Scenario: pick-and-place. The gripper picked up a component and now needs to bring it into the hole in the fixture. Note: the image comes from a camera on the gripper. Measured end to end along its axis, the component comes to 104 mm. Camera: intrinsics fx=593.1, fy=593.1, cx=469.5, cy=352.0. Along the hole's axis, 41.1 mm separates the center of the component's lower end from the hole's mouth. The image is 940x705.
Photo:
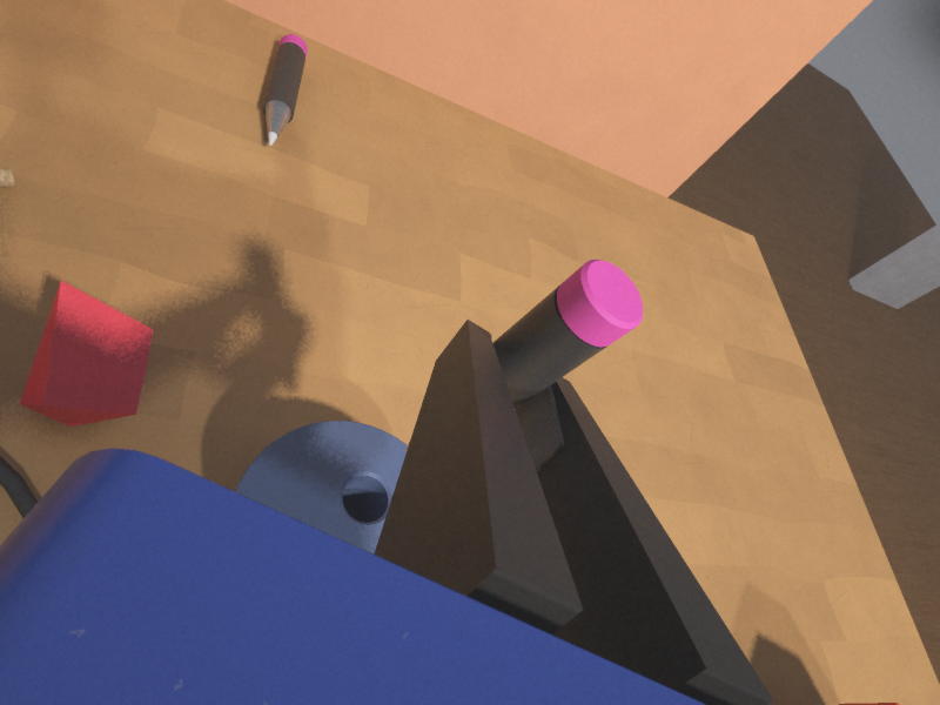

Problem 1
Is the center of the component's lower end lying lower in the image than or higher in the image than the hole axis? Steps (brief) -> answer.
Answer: Leading end at (407, 450), hole at (366, 497)
Gap along the axis ≈ 41.1 mm
Pushed straight in, it lands at (366, 489)
Its miss has a component of 8.1 px up in the image
Scale that way ≈ 2.43 px/mm
Offset = 8.1 / 2.43 = 3.3 mm
Final answer: Higher
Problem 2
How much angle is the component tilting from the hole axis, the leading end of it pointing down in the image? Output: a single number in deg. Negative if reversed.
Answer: -1
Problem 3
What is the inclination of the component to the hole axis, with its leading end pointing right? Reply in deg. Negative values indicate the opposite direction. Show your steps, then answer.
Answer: Leading end at (407, 450)
50 mm back along its center line: (485, 391)
If it were straight, that would be at (476, 385)
The difference has a component of 9.4 px right
At about 3.16 px/mm, that's 9.4 / 3.16 = 3.0 mm
Its rear end leans asin(3.0 / 50) = 3° that way, so its leading end points left
Final answer: -3
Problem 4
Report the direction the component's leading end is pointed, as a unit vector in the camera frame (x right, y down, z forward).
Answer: [-0.52, 0.46, 0.72]
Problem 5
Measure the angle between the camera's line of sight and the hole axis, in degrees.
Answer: 27
